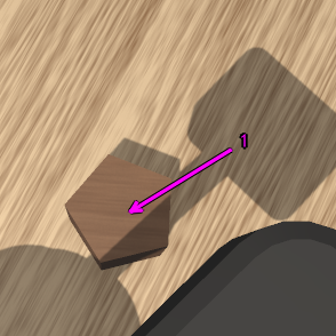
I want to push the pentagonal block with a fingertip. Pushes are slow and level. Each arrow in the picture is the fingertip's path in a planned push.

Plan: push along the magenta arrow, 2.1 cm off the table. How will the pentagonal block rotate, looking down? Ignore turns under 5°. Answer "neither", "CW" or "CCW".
neither
